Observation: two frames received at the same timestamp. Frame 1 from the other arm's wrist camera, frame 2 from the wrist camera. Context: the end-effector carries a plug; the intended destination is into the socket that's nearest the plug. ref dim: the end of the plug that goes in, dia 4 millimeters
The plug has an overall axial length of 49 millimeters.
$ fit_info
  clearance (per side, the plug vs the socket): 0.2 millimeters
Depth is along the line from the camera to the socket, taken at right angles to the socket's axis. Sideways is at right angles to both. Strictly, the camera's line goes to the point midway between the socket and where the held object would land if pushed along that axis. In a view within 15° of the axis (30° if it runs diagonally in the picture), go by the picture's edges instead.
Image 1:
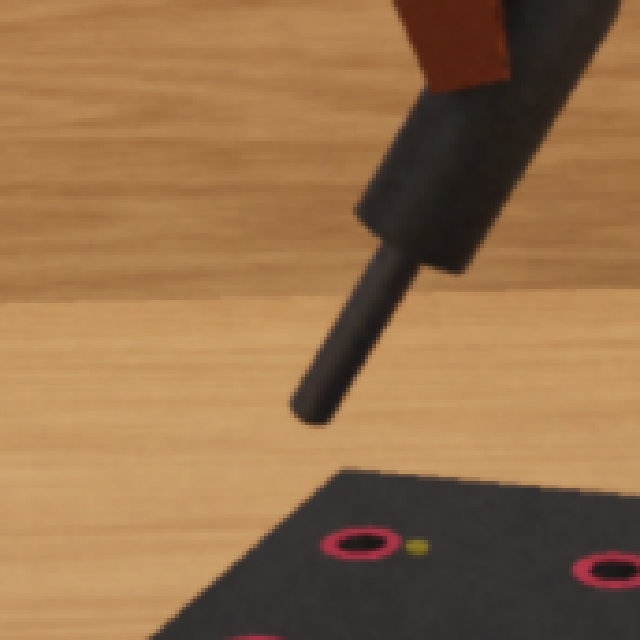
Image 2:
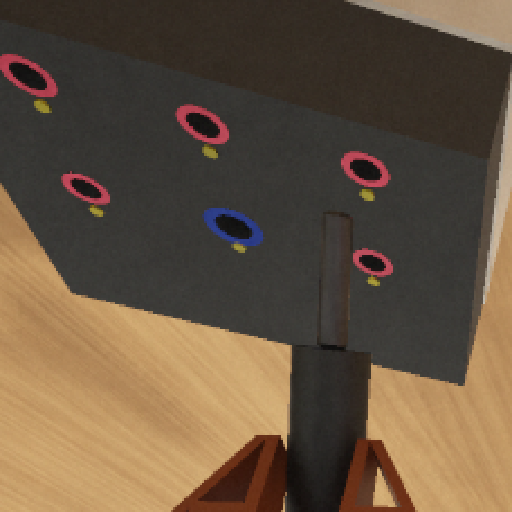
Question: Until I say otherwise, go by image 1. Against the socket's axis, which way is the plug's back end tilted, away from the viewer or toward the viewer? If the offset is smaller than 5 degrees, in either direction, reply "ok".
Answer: toward
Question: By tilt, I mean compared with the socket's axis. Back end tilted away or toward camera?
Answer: toward
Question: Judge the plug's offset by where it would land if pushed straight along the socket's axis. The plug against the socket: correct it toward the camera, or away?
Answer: toward the camera
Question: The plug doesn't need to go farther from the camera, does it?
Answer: No, it doesn't.
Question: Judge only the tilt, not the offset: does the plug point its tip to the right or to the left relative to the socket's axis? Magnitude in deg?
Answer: left, 31 degrees
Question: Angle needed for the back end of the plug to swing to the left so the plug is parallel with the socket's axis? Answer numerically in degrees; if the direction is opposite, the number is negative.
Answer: 31
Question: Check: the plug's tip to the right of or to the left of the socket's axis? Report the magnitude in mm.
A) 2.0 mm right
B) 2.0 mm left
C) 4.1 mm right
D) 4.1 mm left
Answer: D
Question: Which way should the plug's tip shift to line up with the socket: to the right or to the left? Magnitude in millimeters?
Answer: right, 4.1 mm
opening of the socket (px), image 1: [361, 543]
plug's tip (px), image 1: [306, 417]
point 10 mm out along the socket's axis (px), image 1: [356, 433]
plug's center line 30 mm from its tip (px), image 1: [483, 113]
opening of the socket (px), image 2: [365, 170]
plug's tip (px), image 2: [338, 212]
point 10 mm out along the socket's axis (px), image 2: [348, 226]
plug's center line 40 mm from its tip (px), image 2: [324, 505]
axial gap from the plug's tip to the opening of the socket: 11.3 mm
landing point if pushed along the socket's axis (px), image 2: [358, 147]
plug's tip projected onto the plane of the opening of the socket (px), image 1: [312, 542]
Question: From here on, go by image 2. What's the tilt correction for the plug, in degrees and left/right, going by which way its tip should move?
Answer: 14° right
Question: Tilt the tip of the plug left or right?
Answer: Right
